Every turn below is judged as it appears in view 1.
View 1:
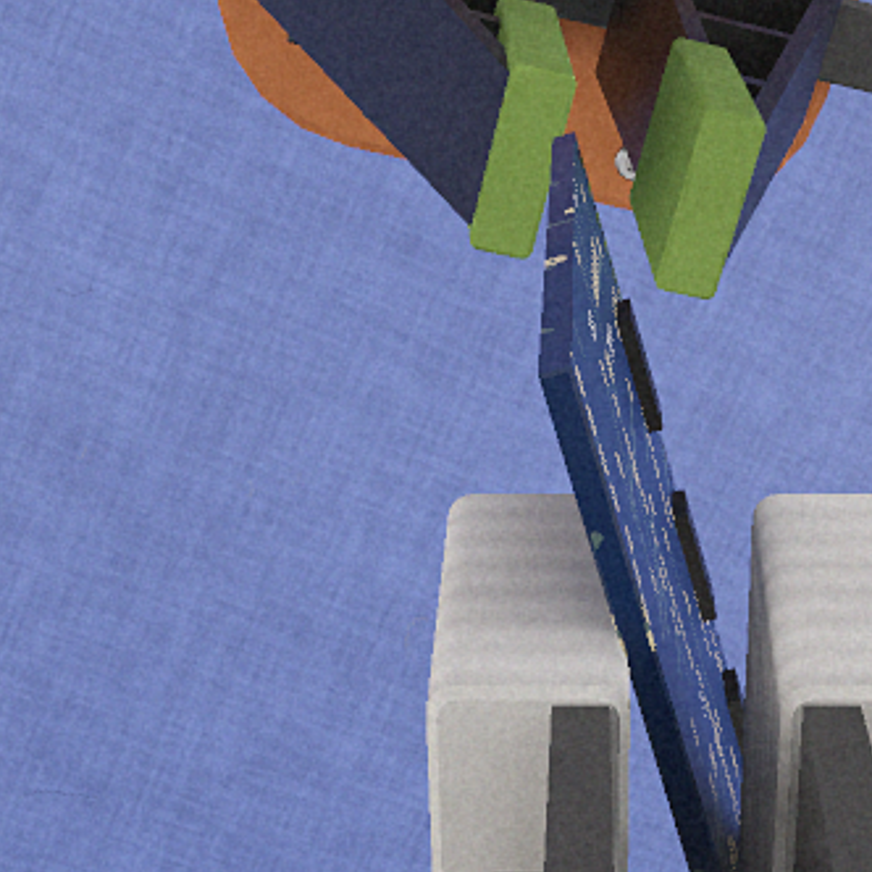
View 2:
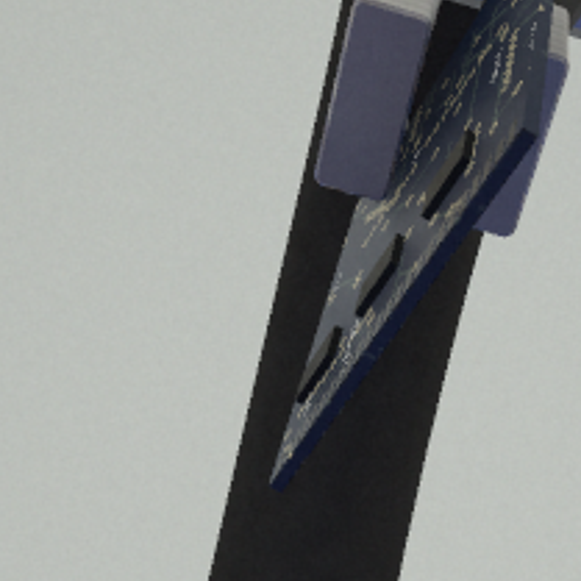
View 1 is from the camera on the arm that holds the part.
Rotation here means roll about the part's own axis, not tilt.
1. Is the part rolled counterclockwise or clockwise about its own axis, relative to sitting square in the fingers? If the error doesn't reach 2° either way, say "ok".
Counterclockwise
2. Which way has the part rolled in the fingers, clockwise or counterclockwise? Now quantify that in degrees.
16.1° counterclockwise
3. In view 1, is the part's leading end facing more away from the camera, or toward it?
Away
